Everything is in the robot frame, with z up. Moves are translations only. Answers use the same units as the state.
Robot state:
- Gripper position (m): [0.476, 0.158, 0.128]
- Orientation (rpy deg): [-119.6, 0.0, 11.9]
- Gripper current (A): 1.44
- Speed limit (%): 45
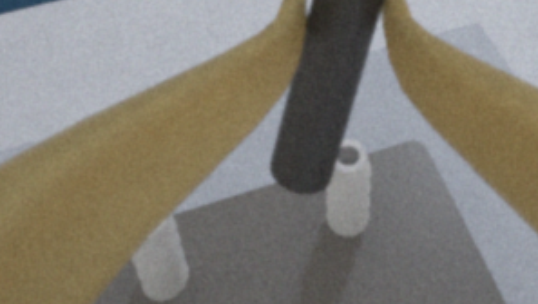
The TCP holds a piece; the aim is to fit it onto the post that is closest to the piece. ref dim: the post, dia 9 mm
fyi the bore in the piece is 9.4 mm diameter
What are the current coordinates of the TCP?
[0.476, 0.158, 0.128]
